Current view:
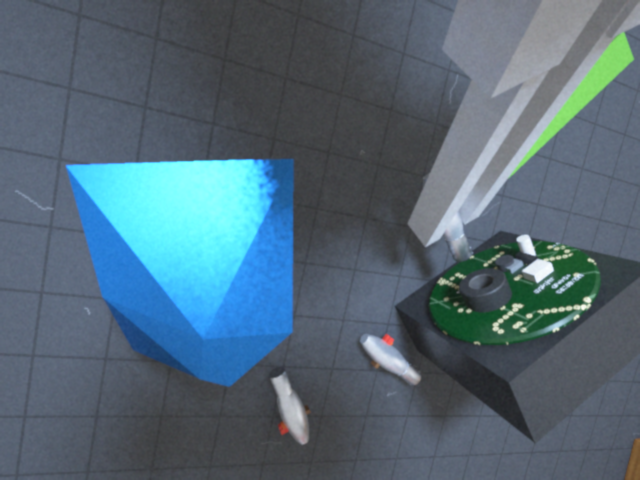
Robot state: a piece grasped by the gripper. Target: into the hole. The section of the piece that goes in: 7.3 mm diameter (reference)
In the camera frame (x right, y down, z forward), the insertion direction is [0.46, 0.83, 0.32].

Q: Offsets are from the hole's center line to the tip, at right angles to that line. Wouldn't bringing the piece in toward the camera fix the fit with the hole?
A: Yes
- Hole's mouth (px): (481, 281)
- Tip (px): (463, 256)
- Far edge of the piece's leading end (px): (461, 251)
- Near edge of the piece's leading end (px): (464, 260)
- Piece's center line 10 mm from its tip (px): (453, 234)
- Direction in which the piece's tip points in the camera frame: [0.46, 0.83, 0.32]
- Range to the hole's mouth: 16.6 cm
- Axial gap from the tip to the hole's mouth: 8.4 mm
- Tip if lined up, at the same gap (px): (473, 263)
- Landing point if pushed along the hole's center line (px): (470, 273)
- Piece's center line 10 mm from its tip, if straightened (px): (453, 234)
